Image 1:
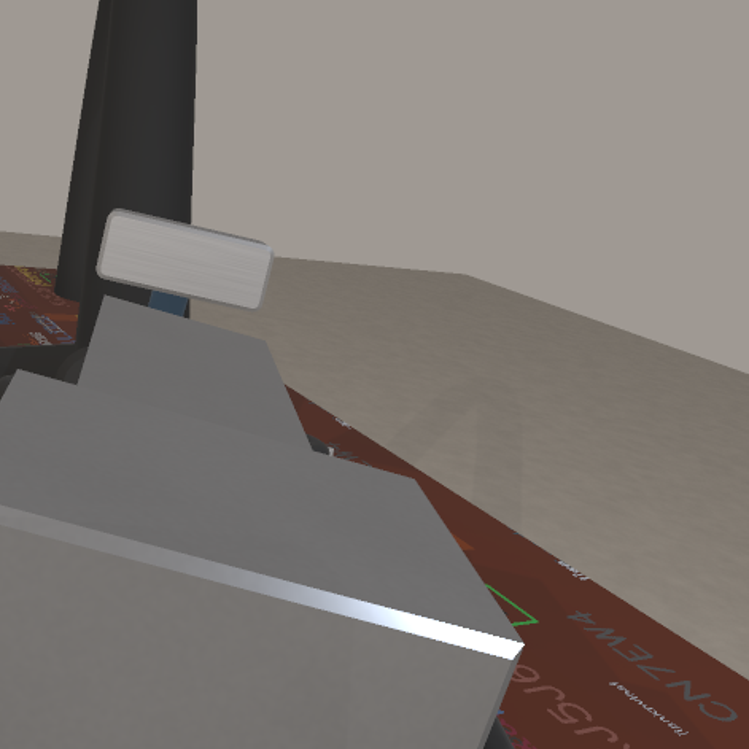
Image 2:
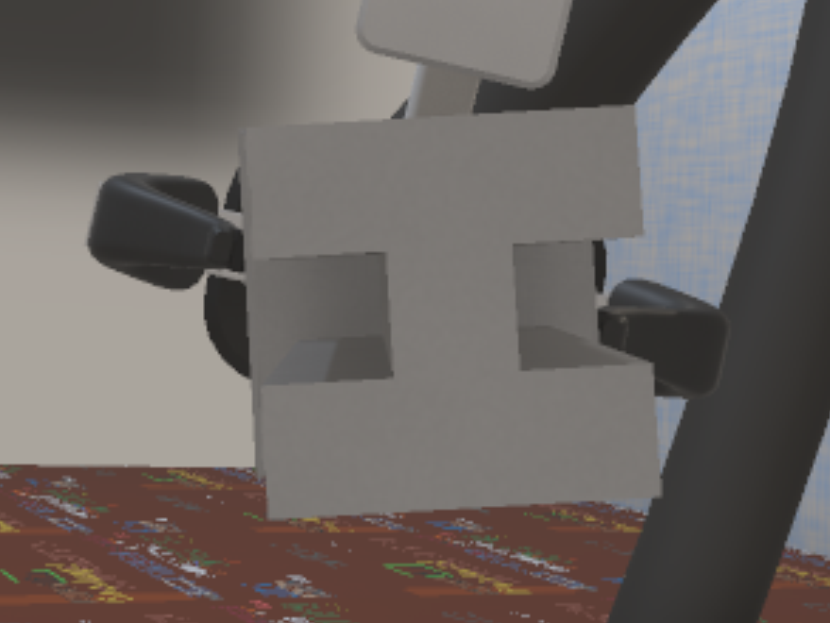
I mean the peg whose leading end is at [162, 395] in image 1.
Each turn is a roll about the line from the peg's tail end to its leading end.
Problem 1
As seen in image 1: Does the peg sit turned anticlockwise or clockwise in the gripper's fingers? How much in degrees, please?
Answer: 16 degrees clockwise

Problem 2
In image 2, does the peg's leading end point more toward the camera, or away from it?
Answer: toward

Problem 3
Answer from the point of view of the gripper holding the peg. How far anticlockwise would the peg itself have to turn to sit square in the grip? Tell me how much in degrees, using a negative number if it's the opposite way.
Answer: 16
